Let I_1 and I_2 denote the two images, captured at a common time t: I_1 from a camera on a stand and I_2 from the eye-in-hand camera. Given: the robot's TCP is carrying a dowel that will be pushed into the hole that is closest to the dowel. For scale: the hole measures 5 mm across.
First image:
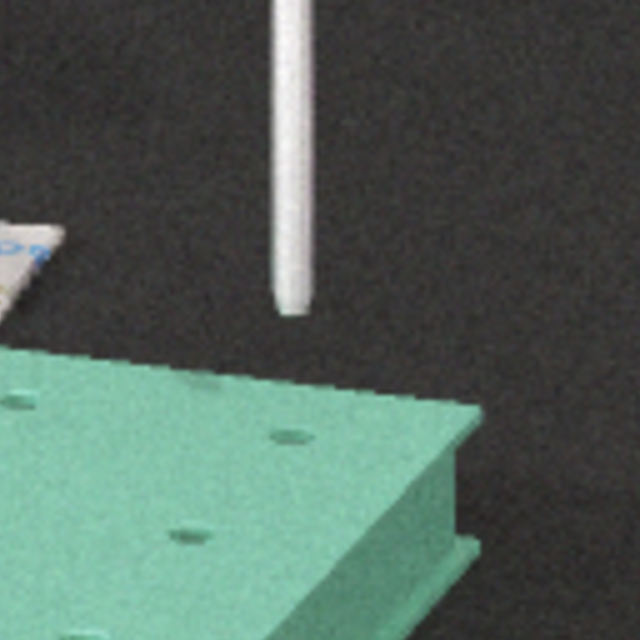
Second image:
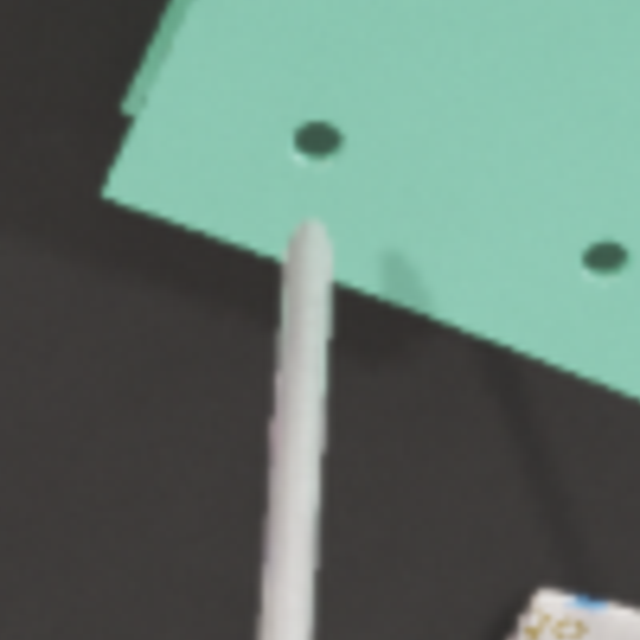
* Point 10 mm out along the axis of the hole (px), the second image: [313, 202]
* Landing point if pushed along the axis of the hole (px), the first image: [293, 433]
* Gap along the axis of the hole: 14.1 mm
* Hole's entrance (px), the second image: [317, 144]
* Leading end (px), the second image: [310, 228]
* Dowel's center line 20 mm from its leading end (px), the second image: [298, 424]
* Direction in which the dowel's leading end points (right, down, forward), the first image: [0.01, 1.00, 0.02]
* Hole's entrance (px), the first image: [292, 433]

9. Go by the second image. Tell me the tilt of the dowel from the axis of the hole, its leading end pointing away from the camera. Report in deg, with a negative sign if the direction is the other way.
-22

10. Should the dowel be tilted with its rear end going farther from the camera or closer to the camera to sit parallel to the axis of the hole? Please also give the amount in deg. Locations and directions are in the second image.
22 degrees closer
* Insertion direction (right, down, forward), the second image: [0.00, -0.78, 0.63]
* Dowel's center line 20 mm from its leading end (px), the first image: [292, 135]
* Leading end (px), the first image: [293, 315]
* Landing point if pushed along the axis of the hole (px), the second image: [315, 144]
